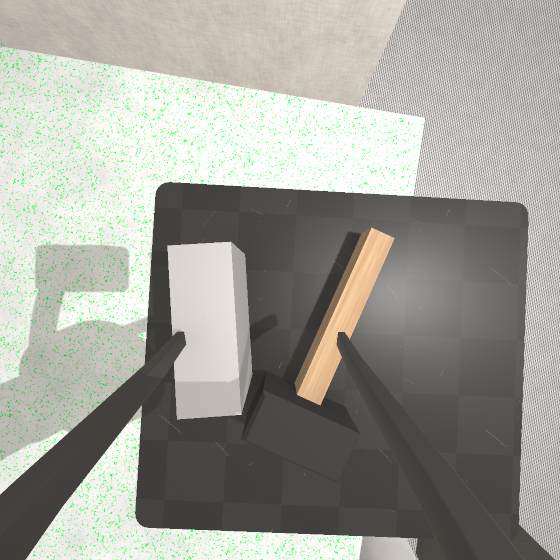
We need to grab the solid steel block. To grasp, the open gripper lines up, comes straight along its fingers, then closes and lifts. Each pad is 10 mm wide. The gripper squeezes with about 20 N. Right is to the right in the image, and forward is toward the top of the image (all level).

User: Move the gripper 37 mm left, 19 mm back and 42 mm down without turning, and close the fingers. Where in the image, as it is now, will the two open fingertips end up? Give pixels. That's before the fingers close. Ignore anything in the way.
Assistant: (162, 347) and (279, 347)

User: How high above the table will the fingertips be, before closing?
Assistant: 24 mm

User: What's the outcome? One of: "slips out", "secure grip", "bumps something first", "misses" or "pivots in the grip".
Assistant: pivots in the grip

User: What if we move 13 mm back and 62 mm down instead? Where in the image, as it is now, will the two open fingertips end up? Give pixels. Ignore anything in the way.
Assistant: (214, 334) and (318, 335)

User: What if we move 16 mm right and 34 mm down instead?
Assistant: (223, 327) and (344, 327)

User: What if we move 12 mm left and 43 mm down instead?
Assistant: (193, 324) and (308, 325)

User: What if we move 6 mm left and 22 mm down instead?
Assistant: (191, 330) and (321, 330)

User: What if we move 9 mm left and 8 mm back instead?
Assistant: (171, 350) and (323, 351)

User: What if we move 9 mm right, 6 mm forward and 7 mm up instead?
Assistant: (195, 330) and (355, 331)

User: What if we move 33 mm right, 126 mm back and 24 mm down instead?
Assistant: (242, 499) and (372, 498)
